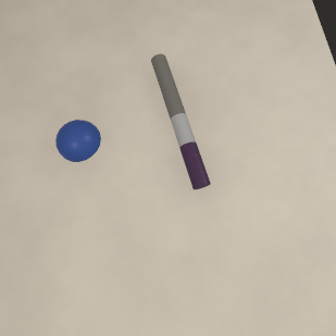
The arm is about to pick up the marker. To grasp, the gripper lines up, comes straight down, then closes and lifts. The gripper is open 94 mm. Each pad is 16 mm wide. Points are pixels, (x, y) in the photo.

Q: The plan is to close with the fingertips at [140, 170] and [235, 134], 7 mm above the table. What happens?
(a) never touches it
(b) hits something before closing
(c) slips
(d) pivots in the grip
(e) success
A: e
